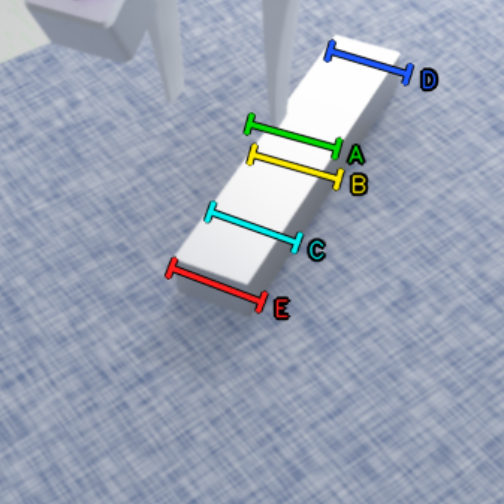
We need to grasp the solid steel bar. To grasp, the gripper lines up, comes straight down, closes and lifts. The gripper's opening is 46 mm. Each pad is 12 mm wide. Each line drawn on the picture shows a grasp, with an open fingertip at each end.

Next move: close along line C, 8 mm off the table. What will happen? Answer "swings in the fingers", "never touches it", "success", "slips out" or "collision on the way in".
swings in the fingers
